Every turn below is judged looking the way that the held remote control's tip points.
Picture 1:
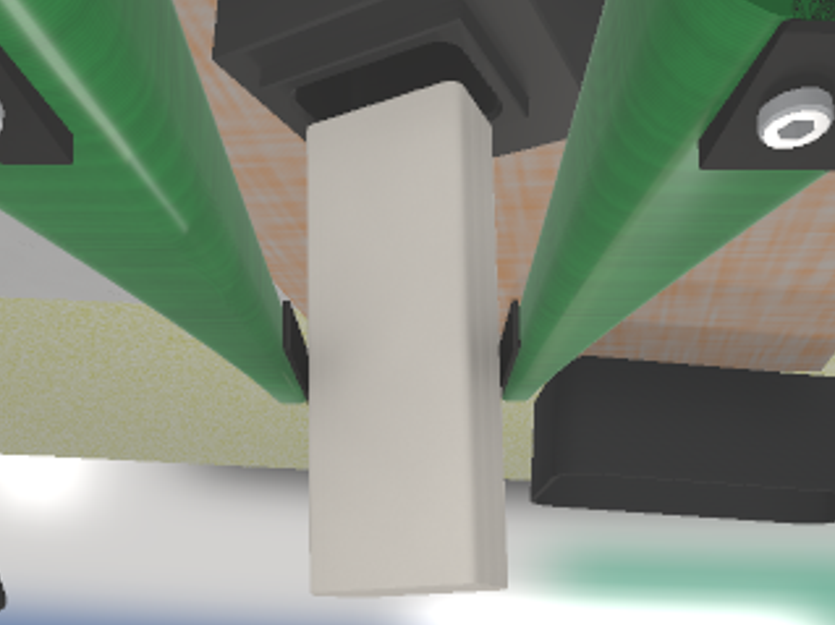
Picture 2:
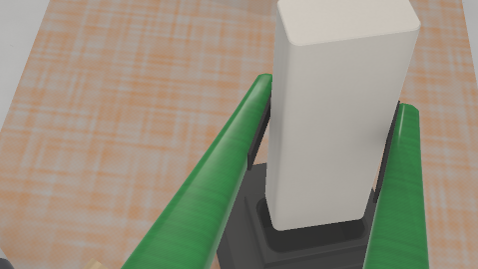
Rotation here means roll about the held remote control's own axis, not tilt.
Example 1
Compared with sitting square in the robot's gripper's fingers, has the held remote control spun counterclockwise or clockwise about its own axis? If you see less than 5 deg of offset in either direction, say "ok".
Counterclockwise
